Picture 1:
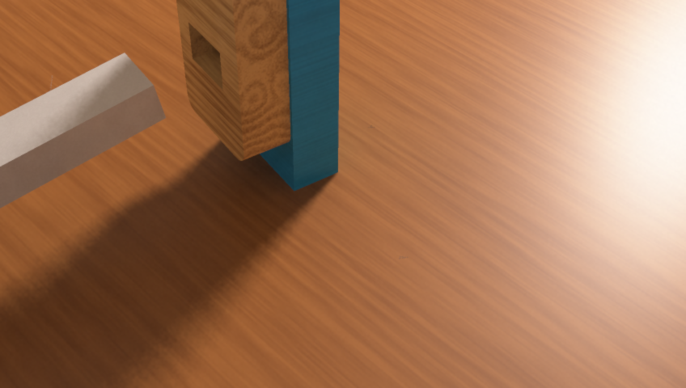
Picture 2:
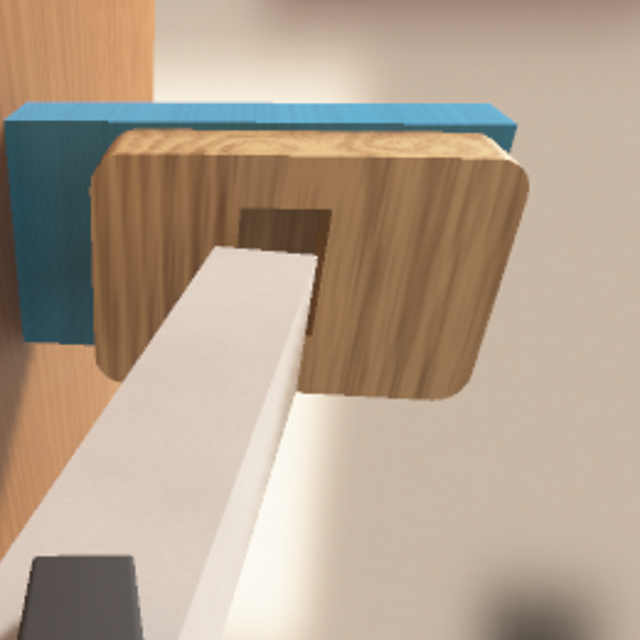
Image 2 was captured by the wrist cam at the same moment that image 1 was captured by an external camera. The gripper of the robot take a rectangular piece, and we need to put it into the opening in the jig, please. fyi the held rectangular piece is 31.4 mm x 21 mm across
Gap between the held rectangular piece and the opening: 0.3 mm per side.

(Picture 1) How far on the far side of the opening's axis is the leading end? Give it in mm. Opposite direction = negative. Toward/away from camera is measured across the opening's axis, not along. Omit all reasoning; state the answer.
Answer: 4.0
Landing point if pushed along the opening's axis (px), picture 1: (205, 64)
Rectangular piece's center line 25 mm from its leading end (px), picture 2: (234, 374)
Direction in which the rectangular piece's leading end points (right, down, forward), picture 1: [0.82, -0.50, 0.29]
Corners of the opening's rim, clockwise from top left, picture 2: (240, 207), (332, 209), (311, 336), (229, 332)
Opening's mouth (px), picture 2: (277, 274)
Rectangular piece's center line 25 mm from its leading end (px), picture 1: (98, 109)
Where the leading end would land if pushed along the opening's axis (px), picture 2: (256, 270)

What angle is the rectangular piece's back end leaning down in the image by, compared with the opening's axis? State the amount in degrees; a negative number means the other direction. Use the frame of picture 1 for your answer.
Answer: 8.5
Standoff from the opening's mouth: 32.4 mm
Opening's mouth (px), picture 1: (205, 55)
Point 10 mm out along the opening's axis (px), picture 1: (187, 62)
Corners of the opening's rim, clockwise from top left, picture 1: (188, 21), (219, 52), (223, 90), (192, 58)
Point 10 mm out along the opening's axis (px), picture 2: (278, 289)

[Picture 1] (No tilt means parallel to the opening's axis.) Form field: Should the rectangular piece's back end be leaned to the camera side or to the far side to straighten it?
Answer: The back end should be leaned 6.1° to the camera side.

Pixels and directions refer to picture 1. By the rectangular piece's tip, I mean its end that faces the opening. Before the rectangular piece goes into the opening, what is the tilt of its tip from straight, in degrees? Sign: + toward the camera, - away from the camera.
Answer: +6.1°
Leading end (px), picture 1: (145, 85)
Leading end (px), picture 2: (257, 322)
